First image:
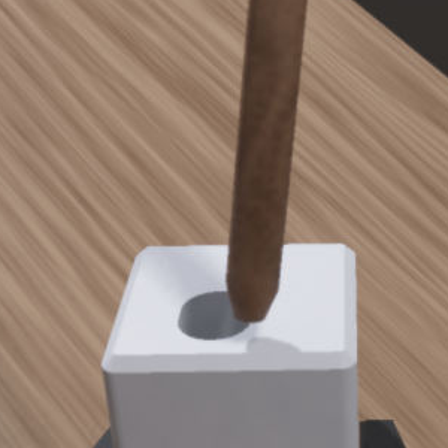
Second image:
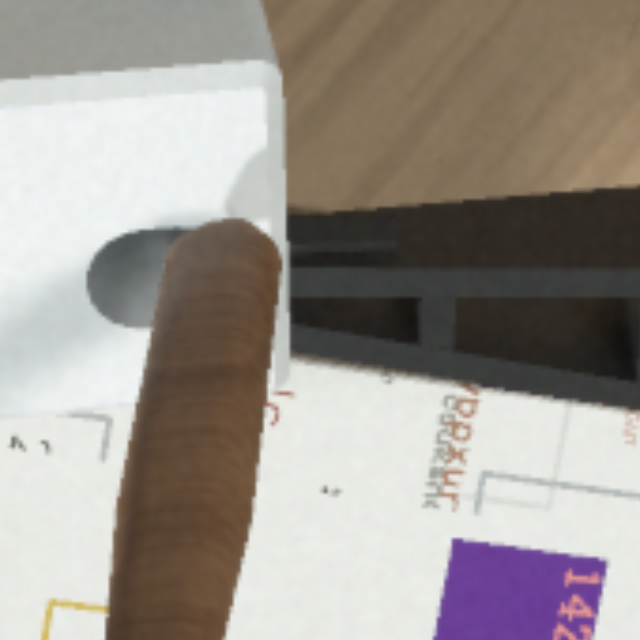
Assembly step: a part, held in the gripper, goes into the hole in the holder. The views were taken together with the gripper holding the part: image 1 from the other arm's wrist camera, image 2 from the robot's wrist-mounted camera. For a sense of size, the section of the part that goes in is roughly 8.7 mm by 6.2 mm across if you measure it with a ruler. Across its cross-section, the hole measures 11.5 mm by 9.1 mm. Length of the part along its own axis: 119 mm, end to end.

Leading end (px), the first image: (249, 314)
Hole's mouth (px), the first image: (215, 314)
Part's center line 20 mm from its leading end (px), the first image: (264, 152)
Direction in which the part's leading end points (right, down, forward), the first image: [-0.12, 0.94, 0.32]
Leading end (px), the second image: (227, 241)
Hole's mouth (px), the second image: (161, 278)
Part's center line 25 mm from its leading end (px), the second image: (202, 398)
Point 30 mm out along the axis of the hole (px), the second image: (205, 514)
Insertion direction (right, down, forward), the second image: [-0.19, -0.55, 0.81]
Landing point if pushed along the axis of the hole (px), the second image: (222, 220)
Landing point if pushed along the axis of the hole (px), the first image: (250, 336)
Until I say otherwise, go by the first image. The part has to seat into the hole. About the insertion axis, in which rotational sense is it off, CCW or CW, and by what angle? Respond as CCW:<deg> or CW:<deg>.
CCW:6
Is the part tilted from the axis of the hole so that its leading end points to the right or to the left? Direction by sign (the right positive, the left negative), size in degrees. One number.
-9
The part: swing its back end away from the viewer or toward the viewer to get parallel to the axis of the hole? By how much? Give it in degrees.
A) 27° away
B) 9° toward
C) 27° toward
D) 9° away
B
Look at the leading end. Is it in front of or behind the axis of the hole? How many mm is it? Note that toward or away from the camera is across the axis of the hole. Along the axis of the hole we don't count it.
In front, 5 mm
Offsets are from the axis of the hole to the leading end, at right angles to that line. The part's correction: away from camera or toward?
Away from the camera.
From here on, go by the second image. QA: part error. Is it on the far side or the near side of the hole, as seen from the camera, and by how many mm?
Near side, 4 mm
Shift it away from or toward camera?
Away
